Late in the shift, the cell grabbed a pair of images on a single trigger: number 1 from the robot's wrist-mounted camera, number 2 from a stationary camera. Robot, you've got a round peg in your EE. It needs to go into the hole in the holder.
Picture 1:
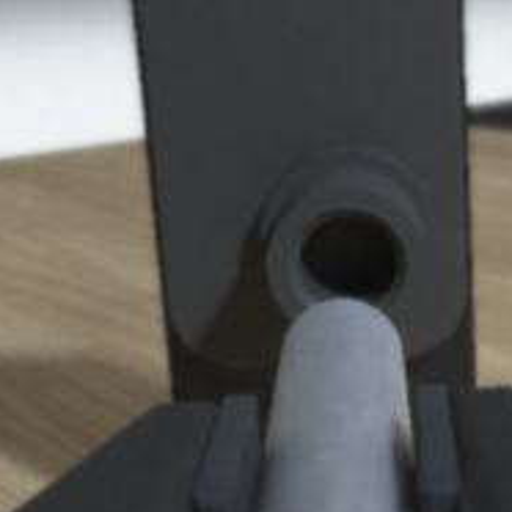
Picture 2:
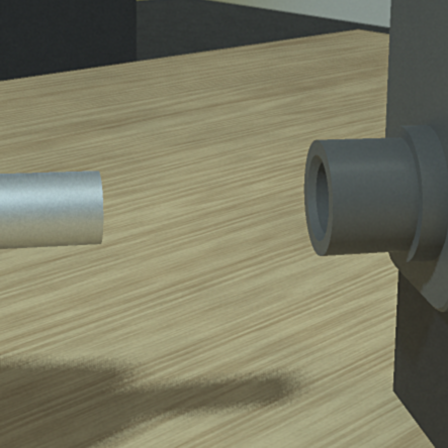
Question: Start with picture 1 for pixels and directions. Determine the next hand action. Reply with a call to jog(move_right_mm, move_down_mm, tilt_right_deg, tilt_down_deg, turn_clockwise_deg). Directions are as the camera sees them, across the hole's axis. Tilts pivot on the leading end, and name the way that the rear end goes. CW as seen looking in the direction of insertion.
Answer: jog(0.0, 0.1, -1, 0, 0)
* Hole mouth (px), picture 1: [347, 267]
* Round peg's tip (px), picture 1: [342, 356]
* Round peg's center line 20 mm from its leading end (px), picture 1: [339, 430]
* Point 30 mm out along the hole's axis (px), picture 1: [343, 340]
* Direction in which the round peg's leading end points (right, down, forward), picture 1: [-0.05, -0.29, 0.96]
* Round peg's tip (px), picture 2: [99, 207]
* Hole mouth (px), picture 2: [317, 198]
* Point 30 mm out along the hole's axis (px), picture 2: [135, 206]
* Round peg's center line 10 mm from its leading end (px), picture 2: [33, 210]
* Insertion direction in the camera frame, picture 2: [0.93, -0.03, 0.36]
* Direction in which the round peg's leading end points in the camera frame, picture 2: [0.93, -0.02, 0.37]
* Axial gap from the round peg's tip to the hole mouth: 35.5 mm
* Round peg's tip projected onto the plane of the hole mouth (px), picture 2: [317, 197]
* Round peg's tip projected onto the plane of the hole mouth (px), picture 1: [347, 266]
